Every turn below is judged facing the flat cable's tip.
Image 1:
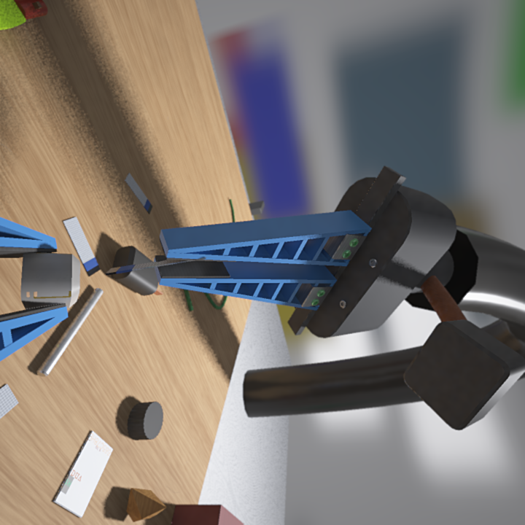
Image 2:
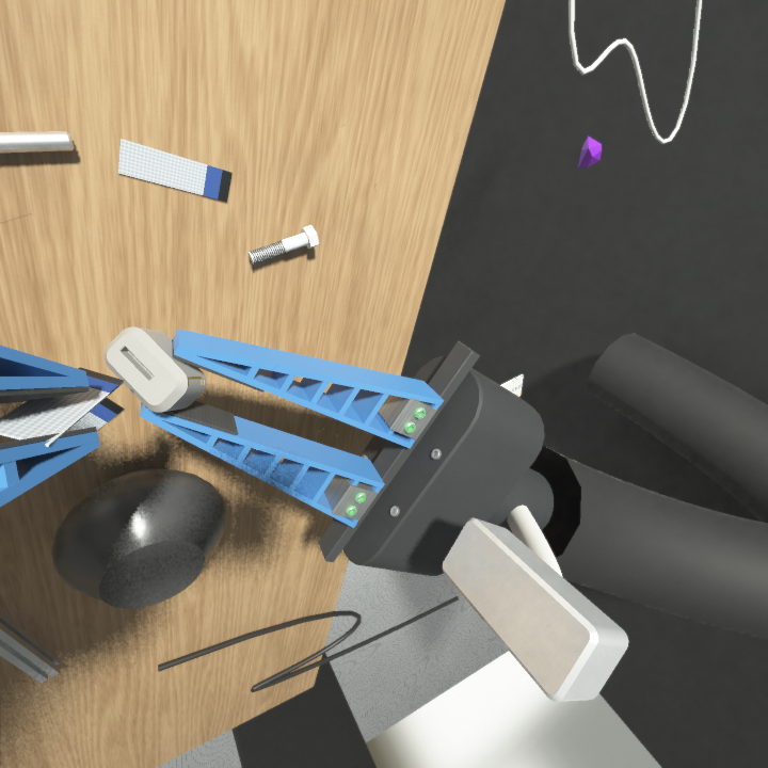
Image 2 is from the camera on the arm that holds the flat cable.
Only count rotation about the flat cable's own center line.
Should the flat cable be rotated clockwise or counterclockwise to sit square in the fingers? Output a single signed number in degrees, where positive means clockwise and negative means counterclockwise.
+30.5

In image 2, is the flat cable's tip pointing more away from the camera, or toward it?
away
